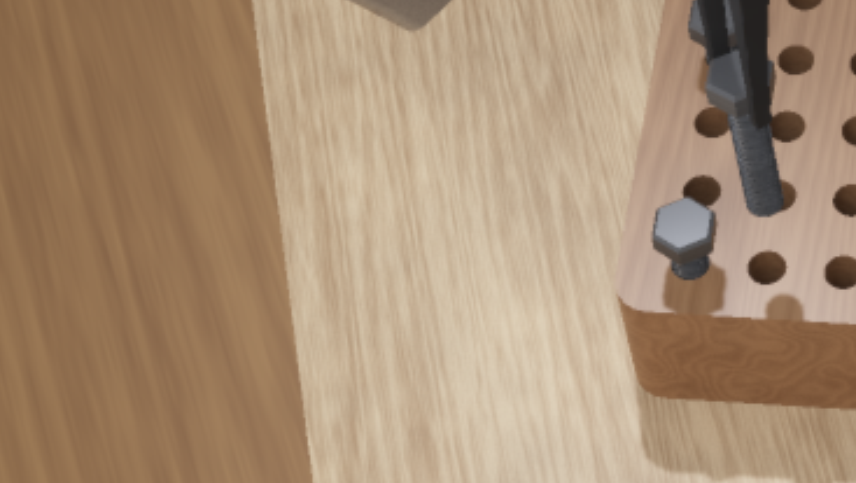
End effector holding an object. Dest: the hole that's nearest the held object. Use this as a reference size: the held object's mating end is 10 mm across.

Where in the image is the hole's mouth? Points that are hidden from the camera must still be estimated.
[767, 267]
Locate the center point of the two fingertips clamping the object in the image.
[741, 97]
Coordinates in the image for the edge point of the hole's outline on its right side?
[786, 265]
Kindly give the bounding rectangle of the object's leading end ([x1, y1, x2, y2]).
[746, 189, 783, 218]
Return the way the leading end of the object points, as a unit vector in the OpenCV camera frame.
[0.05, 0.65, 0.76]
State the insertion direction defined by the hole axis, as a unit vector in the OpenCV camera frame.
[-0.01, 0.57, 0.82]
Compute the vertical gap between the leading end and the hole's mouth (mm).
30 mm
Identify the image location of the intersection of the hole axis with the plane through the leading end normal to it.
[758, 207]
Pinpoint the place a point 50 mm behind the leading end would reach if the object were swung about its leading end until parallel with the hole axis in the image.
[750, 91]
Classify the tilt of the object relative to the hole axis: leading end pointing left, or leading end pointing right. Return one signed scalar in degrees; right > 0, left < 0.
2
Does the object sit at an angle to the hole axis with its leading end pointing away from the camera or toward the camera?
toward
